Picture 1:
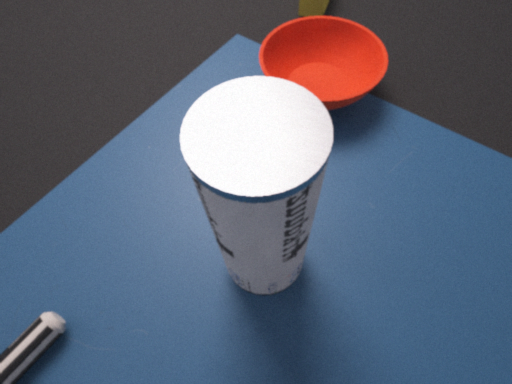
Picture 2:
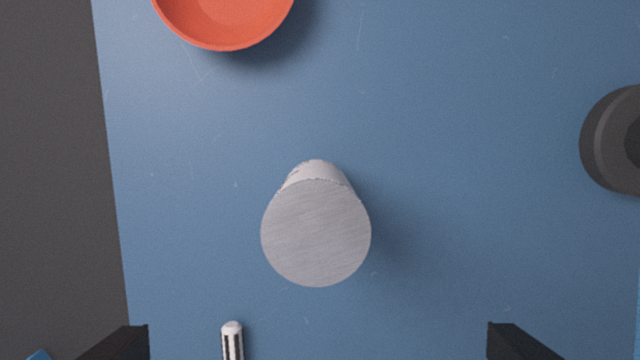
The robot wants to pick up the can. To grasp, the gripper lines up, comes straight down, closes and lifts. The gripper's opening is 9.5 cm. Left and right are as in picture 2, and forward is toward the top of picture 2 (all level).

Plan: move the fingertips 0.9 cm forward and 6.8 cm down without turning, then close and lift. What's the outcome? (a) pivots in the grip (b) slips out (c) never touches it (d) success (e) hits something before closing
c
